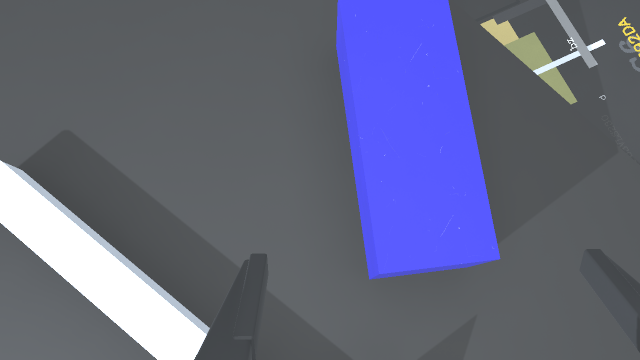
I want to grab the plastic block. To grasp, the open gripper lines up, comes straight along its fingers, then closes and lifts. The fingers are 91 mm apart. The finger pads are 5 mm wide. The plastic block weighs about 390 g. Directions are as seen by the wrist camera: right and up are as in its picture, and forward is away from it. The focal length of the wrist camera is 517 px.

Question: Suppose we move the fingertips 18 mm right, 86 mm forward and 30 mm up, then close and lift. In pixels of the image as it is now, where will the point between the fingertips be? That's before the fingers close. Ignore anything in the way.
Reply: [424, 167]

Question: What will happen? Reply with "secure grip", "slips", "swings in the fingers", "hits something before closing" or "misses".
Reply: misses

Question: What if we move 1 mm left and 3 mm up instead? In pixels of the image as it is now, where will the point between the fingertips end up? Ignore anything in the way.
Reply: [419, 251]

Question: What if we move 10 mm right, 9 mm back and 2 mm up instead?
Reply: [467, 258]
